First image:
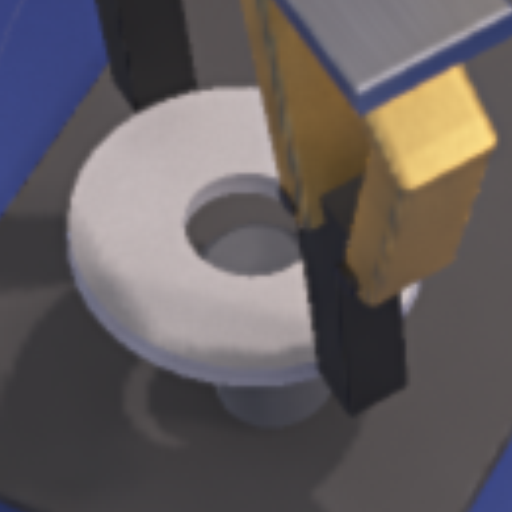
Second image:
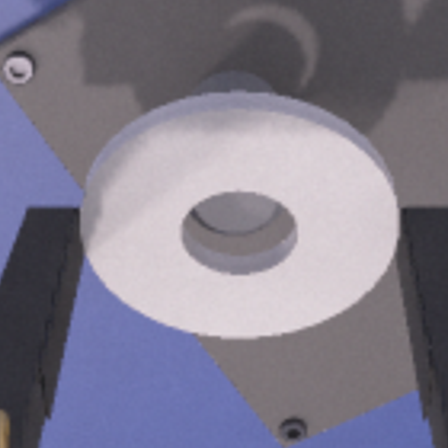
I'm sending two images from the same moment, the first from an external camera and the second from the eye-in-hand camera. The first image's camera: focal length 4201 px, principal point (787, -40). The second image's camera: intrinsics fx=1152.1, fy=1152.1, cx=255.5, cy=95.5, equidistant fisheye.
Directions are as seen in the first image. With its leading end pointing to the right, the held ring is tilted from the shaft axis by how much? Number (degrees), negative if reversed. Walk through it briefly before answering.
Leading end at (247, 243)
10 mm back along its center line: (252, 202)
If it were straight, that would be at (239, 207)
The difference has a component of 13.4 px to the right
At about 6.81 px/mm, that's 13.4 / 6.81 = 2.0 mm
Its rear end leans asin(2.0 / 10) = 12° that way, so its leading end points to the left
Answer: -12
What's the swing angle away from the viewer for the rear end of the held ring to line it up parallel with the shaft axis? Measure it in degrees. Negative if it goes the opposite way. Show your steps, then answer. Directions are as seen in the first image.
Leading end at (247, 243)
10 mm back along its center line: (252, 202)
If it were straight, that would be at (239, 207)
The difference has a component of 3.0 px away from the viewer
At about 5.59 px/mm, that's 3.0 / 5.59 = 0.5 mm
Its rear end leans asin(0.5 / 10) = 3° that way, so its leading end points toward the viewer
Answer: -3
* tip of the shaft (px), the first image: (252, 267)
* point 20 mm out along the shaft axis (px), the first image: (236, 195)
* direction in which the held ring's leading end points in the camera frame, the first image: [-0.16, 0.66, 0.73]
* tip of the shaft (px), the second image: (235, 196)
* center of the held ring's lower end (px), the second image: (239, 215)
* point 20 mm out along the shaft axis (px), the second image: (235, 261)
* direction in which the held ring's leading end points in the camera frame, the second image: [-0.01, -0.61, 0.79]
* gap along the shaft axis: 5.5 mm
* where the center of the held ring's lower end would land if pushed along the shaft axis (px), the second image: (239, 198)
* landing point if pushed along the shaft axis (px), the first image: (252, 263)
